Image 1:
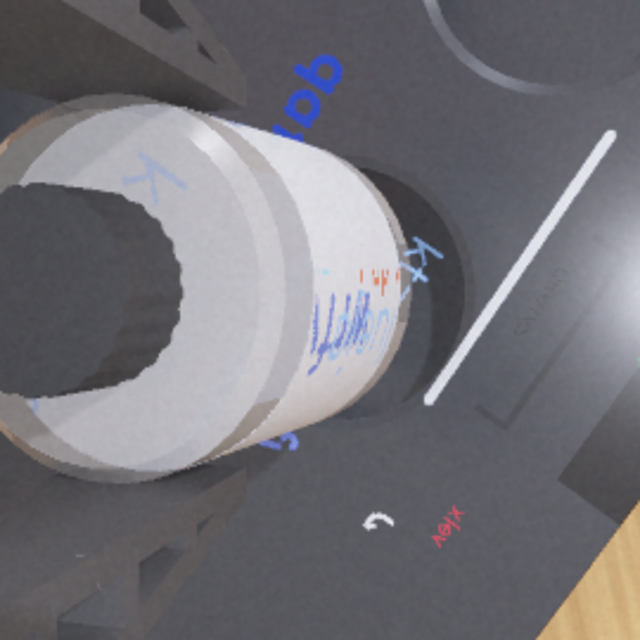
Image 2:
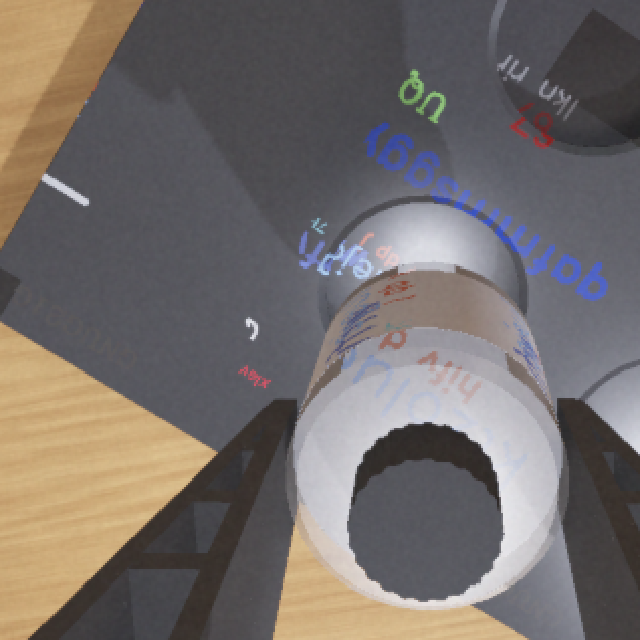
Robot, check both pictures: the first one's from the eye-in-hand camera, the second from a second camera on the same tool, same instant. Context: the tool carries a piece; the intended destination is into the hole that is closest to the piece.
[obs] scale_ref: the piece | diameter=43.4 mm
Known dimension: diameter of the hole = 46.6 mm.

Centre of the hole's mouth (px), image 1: x=337, y=292
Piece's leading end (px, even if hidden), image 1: x=278, y=284
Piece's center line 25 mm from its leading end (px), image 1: x=206, y=286
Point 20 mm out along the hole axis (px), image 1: x=302, y=293
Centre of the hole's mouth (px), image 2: x=422, y=297
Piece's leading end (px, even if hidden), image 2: x=429, y=361
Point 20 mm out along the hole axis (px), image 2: x=422, y=327
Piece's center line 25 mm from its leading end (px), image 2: x=427, y=412
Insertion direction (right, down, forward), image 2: [0.03, -0.24, 0.97]
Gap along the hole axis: 35.6 mm
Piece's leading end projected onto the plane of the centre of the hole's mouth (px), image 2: x=428, y=303
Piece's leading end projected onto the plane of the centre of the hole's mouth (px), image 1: x=345, y=285
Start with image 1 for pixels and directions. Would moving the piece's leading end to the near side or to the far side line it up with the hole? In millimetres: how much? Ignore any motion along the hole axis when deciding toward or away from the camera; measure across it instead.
Far side, 1.4 mm
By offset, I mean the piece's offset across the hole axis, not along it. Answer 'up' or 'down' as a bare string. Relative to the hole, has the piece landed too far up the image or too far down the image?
up
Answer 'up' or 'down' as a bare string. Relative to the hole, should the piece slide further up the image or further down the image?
down
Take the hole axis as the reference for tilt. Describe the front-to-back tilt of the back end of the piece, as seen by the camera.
Leaning away from the camera
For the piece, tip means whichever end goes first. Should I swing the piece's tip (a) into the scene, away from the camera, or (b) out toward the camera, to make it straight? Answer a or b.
a
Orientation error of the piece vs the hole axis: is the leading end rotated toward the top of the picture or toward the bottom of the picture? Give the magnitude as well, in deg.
Up, 0.8°
